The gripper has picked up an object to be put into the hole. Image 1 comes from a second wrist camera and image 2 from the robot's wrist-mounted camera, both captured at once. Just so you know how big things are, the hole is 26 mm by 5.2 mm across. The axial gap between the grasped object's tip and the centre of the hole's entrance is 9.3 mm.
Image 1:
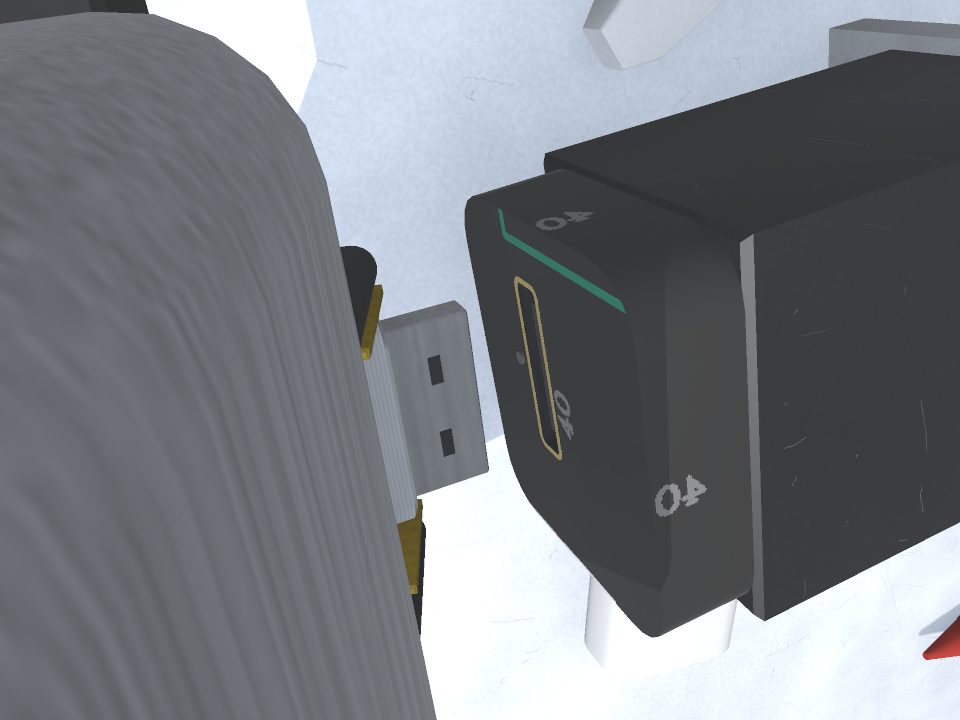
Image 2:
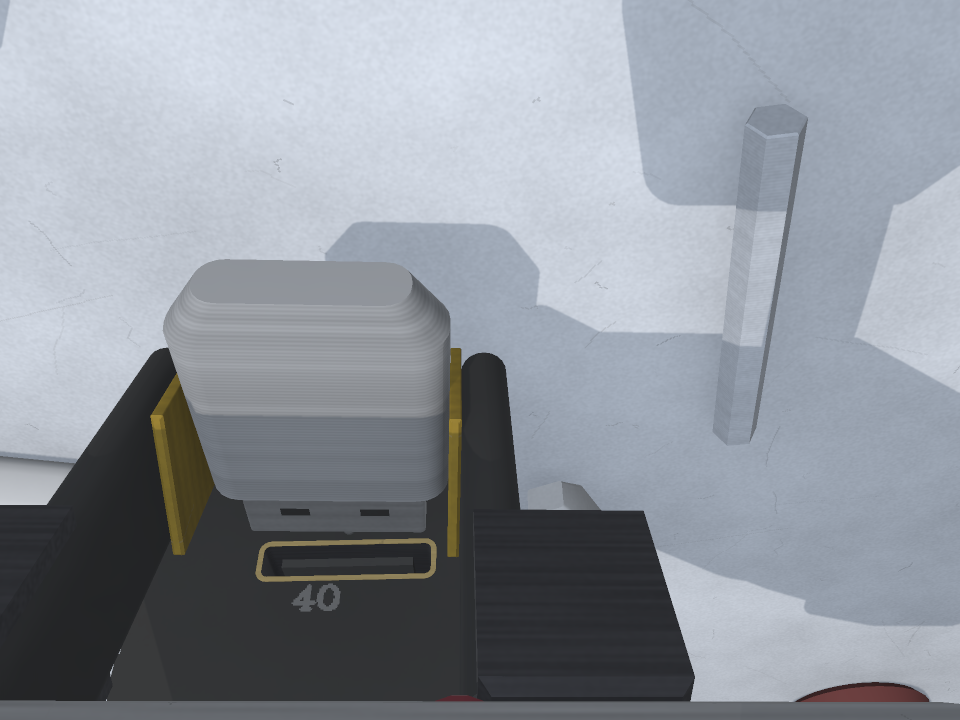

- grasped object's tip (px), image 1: (473, 388)
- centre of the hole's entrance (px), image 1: (538, 371)
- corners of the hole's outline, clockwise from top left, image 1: (516, 280), (533, 292), (560, 456), (543, 440)
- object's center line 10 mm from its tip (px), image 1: (404, 409)
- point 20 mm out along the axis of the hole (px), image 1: (405, 421)
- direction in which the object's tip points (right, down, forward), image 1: [0.92, -0.28, 0.29]
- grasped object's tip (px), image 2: (339, 518)
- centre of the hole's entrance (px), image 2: (346, 559)
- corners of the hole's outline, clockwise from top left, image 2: (265, 546), (431, 543), (430, 573), (260, 577)
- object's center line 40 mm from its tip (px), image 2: (310, 331)
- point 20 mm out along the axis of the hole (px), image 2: (326, 489)
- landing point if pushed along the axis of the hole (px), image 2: (348, 550)
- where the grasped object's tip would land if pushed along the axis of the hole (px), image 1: (533, 366)

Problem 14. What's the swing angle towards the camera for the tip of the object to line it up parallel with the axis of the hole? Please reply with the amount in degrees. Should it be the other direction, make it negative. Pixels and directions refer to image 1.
1

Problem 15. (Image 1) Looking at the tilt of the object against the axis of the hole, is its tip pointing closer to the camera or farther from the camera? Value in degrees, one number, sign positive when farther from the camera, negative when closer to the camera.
1

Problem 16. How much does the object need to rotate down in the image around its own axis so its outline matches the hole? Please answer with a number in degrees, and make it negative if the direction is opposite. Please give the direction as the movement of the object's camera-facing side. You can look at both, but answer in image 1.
0

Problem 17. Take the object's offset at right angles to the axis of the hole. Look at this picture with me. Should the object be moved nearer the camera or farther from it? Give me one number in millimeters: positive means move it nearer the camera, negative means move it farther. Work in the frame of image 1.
+1.4 mm

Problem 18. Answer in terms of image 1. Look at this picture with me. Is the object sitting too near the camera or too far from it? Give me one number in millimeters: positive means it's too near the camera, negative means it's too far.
-1.4 mm

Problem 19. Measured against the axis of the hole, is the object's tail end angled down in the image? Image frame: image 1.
no
